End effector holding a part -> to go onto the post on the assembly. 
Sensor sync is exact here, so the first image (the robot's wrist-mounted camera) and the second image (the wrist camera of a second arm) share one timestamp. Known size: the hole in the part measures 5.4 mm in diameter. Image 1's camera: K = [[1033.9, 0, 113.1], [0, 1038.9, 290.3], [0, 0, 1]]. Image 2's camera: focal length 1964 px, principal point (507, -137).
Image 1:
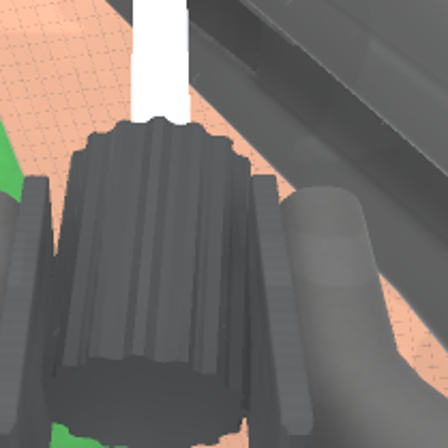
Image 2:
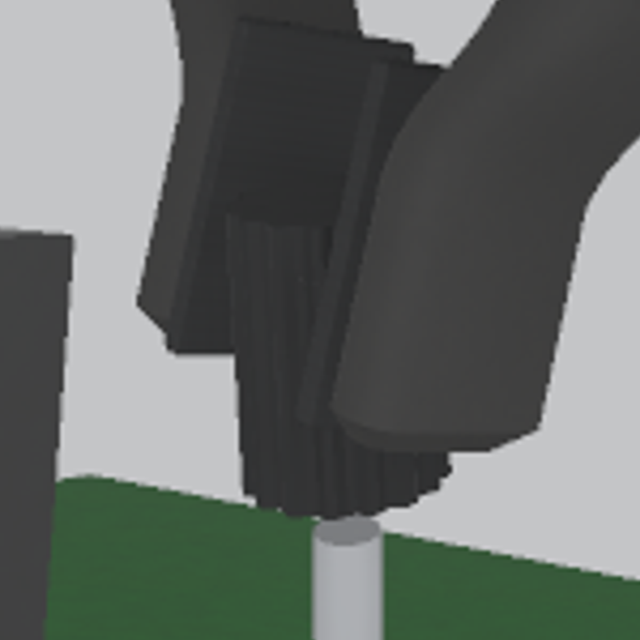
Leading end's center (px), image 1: (160, 180)
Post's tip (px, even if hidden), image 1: (160, 141)
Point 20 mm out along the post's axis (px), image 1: (161, 343)
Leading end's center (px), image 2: (346, 476)
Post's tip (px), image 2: (347, 529)
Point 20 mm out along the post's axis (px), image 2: (344, 274)
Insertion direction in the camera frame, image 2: [0.00, 0.99, 0.14]
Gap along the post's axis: 4.2 mm
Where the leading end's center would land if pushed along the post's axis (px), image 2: (347, 529)
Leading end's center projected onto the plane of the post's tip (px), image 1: (160, 141)

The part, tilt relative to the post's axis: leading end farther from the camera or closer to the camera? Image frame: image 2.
Closer

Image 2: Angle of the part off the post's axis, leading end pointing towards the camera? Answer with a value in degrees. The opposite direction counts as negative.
3

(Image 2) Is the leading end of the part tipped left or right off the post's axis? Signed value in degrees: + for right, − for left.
2

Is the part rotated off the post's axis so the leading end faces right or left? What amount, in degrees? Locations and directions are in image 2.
Right, 2°
